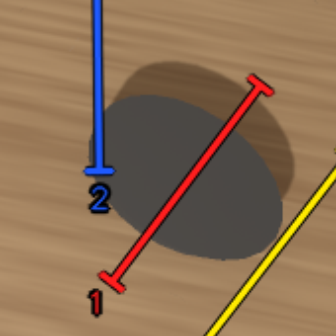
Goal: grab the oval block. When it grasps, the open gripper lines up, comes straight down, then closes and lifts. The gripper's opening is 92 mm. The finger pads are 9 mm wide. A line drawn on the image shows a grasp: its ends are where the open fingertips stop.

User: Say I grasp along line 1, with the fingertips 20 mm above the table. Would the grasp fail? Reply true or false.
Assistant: false
